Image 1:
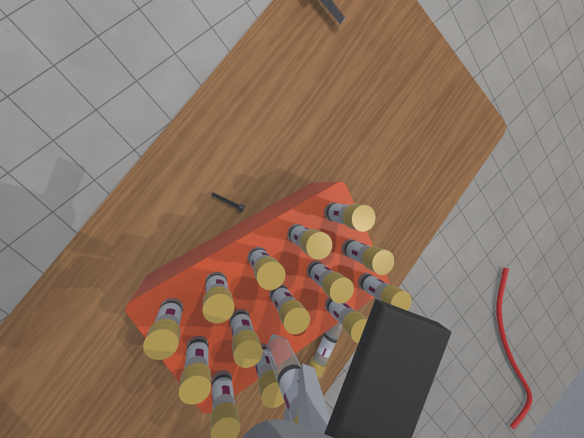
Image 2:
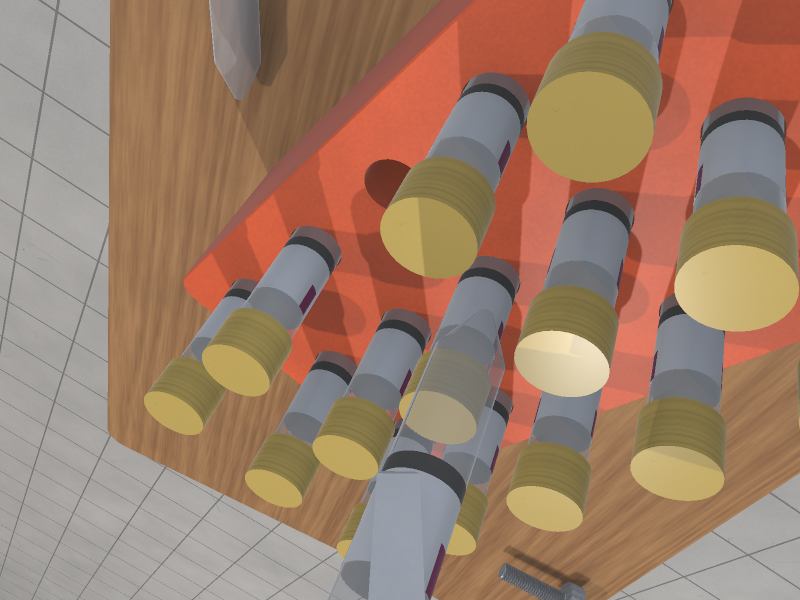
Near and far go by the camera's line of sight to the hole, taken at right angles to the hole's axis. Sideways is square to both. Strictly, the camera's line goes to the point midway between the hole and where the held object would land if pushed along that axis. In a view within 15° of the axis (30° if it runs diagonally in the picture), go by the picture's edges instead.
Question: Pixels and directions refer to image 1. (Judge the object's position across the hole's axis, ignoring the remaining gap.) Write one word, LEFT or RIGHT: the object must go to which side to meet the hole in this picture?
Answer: RIGHT

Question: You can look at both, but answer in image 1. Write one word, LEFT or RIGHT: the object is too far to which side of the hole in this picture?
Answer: LEFT

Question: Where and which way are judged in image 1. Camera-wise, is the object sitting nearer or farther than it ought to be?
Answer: nearer

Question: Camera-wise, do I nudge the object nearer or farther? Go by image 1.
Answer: farther

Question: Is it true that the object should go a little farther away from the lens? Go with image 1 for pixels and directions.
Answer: Yes
